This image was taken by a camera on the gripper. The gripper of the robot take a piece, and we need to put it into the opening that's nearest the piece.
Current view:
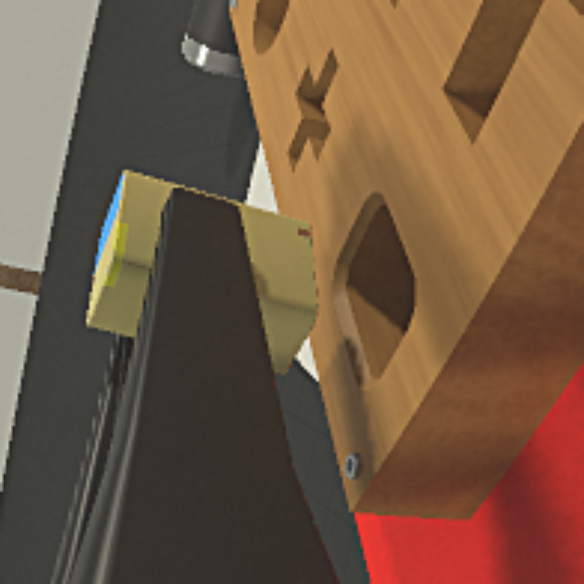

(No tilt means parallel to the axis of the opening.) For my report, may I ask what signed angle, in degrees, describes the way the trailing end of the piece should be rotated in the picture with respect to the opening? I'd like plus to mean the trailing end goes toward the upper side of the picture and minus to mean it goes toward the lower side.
-4°

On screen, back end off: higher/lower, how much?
Higher, 4°

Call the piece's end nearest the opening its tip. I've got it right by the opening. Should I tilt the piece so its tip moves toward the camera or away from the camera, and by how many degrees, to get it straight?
Tip away from the camera, 4°

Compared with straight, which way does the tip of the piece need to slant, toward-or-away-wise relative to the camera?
Away from the camera

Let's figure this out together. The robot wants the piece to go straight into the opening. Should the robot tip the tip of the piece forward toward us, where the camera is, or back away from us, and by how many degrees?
Back away from us, 4 degrees.

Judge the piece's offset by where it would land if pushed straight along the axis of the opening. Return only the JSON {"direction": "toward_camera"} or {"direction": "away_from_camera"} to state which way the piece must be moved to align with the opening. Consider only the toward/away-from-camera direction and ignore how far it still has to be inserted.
{"direction": "toward_camera"}

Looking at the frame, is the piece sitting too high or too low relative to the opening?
Too low

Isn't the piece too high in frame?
No
